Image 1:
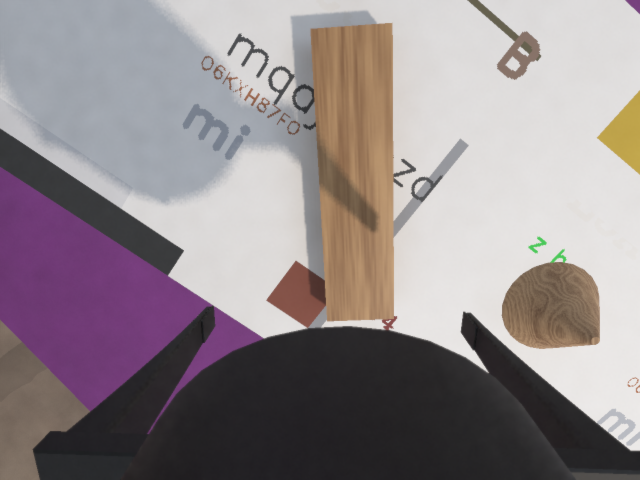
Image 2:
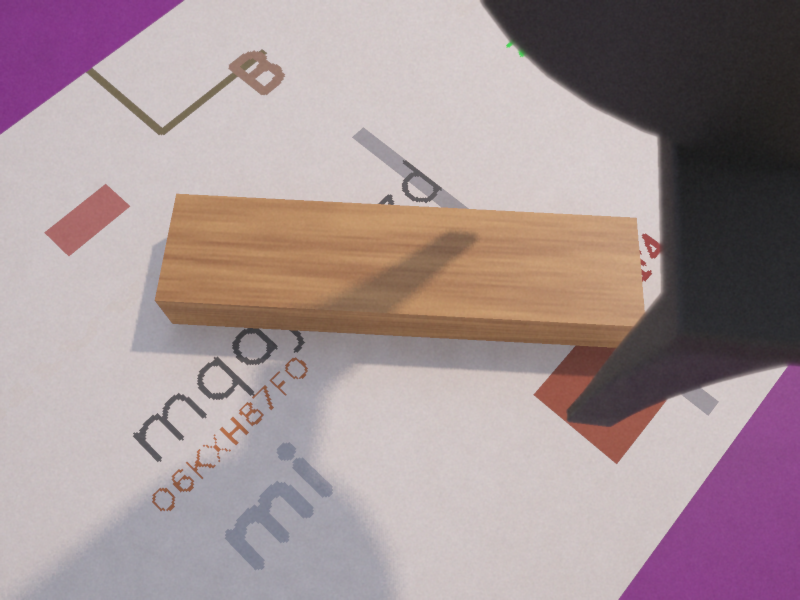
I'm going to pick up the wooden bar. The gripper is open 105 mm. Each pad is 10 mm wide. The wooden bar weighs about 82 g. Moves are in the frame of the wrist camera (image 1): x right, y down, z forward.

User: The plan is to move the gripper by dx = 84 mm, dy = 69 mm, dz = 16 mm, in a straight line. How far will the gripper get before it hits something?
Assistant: All the way

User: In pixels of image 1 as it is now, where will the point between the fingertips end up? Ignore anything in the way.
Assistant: (514, 459)

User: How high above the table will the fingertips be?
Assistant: 82 mm

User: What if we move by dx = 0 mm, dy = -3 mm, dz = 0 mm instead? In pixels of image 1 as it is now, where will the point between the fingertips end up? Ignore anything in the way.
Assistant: (337, 310)

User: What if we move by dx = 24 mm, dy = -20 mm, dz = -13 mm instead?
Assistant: (399, 275)

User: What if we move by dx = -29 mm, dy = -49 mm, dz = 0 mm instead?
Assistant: (268, 203)

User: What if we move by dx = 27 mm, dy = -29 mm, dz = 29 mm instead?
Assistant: (387, 249)

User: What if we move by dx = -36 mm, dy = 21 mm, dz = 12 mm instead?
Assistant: (258, 359)

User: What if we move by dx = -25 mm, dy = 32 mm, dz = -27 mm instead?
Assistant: (268, 425)

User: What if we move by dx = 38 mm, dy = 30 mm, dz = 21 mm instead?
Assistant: (414, 370)
